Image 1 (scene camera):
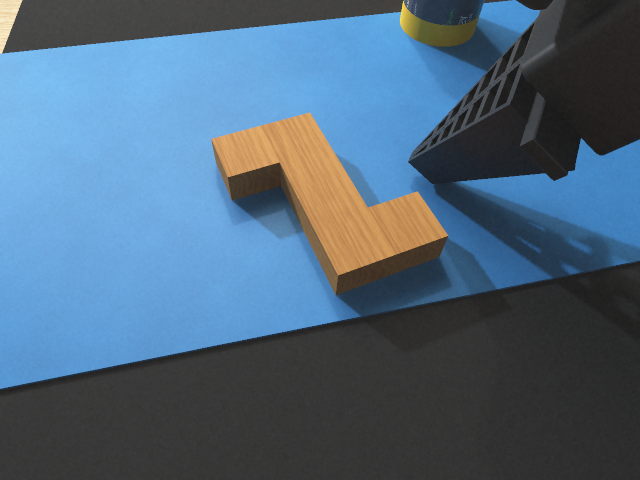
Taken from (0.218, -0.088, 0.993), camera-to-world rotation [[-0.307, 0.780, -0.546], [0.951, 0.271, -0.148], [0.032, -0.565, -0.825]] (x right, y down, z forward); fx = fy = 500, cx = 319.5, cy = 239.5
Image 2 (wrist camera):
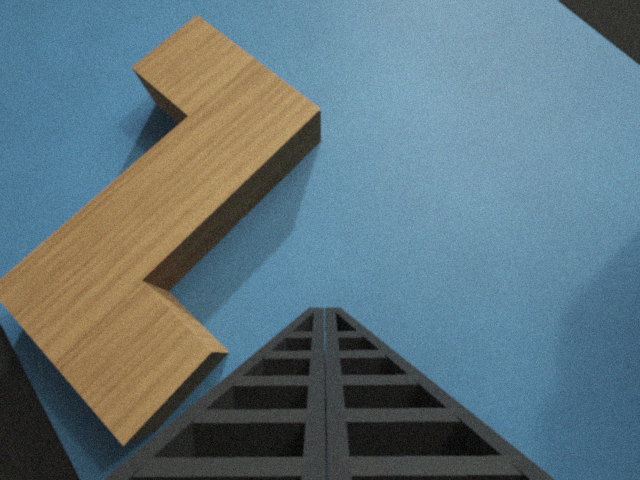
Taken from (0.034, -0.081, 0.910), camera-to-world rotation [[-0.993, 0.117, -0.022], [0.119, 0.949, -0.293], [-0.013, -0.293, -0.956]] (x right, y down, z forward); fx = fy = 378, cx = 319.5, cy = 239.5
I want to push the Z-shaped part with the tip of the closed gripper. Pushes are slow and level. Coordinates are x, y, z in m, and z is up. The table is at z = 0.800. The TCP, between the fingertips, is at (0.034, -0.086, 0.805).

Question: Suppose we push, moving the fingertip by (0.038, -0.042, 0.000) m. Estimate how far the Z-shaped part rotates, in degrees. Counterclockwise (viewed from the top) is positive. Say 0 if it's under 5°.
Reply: 0

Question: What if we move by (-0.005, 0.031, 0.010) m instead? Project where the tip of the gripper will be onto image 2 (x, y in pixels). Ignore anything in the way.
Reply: (363, 479)

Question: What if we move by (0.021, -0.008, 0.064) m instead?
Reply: (132, 263)

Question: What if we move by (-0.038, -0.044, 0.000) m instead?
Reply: (432, 175)

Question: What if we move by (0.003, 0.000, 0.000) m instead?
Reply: (312, 339)
